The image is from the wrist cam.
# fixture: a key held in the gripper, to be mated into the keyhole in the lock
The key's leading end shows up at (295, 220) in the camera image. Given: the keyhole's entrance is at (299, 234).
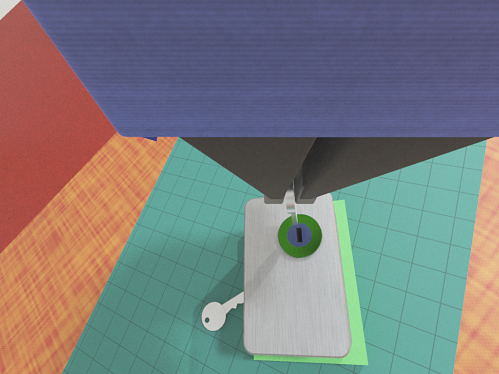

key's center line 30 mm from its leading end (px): (291, 196)
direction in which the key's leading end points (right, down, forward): [0.20, 0.45, 0.87]
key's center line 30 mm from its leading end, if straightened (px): (282, 200)

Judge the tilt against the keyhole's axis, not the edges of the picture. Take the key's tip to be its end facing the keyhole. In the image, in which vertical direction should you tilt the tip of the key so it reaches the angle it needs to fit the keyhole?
Up

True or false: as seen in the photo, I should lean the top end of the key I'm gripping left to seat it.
True

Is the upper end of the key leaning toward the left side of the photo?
No

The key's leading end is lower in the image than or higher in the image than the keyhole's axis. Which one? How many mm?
higher, 5.6 mm

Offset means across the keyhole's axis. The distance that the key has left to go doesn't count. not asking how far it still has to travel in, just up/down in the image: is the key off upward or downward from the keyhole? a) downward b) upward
b
